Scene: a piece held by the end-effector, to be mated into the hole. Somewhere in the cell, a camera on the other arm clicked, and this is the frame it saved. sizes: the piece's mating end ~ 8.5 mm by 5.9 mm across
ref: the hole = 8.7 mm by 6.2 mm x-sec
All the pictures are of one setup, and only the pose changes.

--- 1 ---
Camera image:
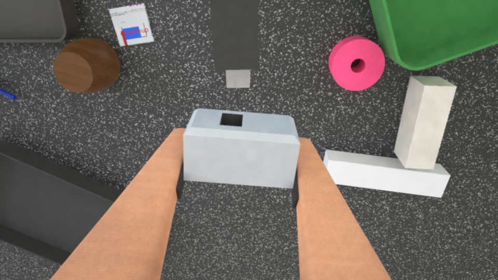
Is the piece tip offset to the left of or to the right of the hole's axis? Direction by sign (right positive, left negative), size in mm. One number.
+1.3
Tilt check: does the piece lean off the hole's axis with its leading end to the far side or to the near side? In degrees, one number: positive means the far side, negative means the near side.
0
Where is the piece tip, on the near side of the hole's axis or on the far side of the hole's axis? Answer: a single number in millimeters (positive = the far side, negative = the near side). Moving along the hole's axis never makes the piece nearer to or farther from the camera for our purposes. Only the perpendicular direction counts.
-1.1
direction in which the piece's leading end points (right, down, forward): [0.03, 0.89, 0.45]

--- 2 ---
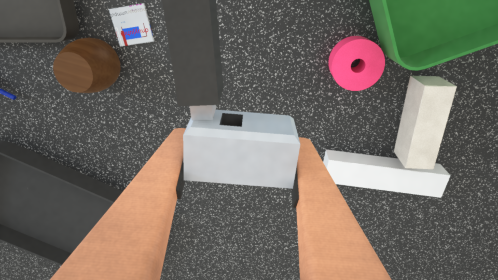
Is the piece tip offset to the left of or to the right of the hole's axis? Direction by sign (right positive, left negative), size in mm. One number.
-7.8
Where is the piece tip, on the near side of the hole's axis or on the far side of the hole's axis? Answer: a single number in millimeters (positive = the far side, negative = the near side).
+1.1
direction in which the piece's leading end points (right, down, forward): [0.05, 0.89, 0.45]

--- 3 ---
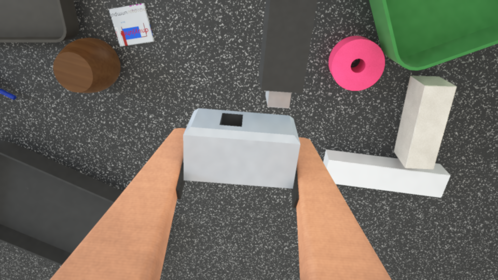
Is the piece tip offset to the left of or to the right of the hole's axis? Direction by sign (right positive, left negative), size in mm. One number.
+12.2
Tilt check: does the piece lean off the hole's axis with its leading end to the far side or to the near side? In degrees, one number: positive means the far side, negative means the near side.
0
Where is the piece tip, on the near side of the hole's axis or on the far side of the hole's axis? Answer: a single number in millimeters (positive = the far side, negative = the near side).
+1.1
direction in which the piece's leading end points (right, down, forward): [-0.08, 0.89, 0.45]

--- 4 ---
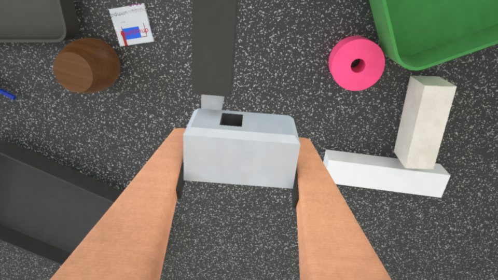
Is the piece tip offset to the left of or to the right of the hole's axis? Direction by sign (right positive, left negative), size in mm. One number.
-5.6
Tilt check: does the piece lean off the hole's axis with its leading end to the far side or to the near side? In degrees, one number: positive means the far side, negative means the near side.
0
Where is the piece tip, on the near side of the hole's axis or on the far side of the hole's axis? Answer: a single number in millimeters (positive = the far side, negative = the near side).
+6.8
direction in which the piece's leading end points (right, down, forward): [-0.09, 0.89, 0.45]

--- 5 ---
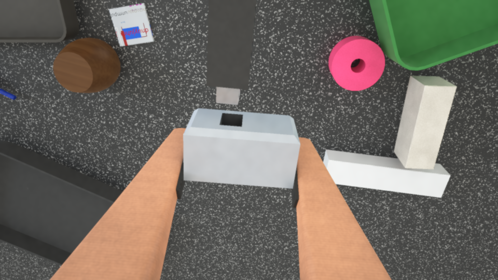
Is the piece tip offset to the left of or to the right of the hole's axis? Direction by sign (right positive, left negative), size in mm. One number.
-1.3
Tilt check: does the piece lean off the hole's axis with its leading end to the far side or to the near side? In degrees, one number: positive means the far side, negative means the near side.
0
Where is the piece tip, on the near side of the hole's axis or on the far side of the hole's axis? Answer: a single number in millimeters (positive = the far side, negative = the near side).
+0.6
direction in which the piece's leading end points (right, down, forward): [-0.09, 0.89, 0.45]

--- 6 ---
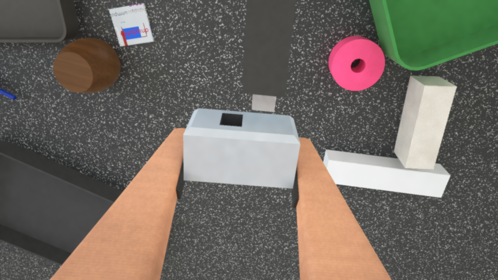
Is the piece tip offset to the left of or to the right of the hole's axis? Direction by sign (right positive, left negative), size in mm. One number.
+8.7
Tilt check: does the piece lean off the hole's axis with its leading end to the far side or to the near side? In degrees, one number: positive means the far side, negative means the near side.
+2
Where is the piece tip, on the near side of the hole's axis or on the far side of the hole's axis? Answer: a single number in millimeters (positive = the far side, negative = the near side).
-1.9
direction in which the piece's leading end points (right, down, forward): [-0.05, 0.88, 0.48]

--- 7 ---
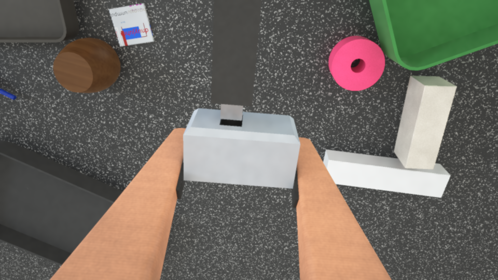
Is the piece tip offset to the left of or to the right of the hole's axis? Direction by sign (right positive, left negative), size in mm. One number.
0.0
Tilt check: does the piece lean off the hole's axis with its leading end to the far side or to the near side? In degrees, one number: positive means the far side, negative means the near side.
0
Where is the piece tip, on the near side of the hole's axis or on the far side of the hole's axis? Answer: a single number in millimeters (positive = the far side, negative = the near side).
0.0
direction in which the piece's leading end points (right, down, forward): [-0.08, 0.89, 0.45]
